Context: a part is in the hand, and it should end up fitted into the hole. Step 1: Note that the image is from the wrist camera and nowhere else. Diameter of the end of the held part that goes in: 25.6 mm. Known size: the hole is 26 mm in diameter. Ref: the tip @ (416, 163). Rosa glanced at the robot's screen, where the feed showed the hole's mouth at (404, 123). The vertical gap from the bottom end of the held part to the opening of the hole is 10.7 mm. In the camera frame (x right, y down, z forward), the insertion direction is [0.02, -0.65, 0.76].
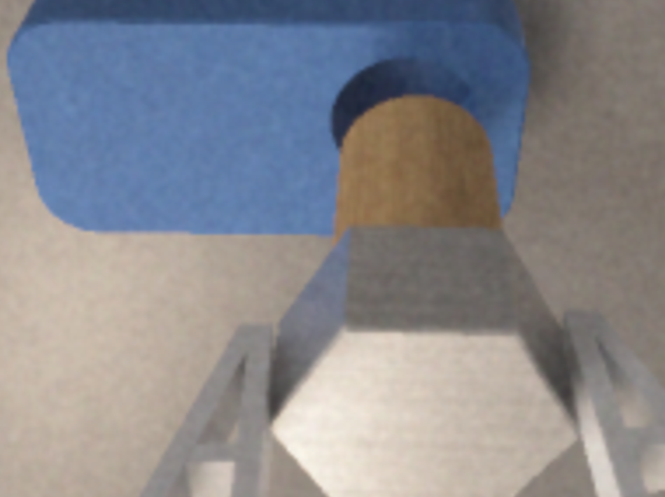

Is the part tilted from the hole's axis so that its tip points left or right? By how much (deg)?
right, 1 degree
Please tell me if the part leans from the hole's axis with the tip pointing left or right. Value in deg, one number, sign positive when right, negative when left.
1
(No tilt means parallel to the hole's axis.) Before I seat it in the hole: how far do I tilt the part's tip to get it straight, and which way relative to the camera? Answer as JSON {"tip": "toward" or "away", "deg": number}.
{"tip": "toward", "deg": 2}
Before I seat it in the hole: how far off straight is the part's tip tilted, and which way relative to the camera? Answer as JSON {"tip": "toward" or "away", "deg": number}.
{"tip": "away", "deg": 2}
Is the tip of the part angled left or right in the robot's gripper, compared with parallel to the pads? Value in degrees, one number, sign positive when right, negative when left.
3
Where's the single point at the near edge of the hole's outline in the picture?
(401, 57)
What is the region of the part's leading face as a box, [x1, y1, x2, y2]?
[340, 96, 492, 224]
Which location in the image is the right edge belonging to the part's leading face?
(492, 159)
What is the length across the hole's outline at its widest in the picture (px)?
149 px
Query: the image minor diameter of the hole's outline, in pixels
126 px
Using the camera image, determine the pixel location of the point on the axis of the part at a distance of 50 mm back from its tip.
(421, 374)
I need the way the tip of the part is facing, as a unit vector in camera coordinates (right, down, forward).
[0.04, -0.62, 0.78]
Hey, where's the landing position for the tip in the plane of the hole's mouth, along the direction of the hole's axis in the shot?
(414, 128)
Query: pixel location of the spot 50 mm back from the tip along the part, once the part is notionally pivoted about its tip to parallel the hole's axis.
(428, 383)
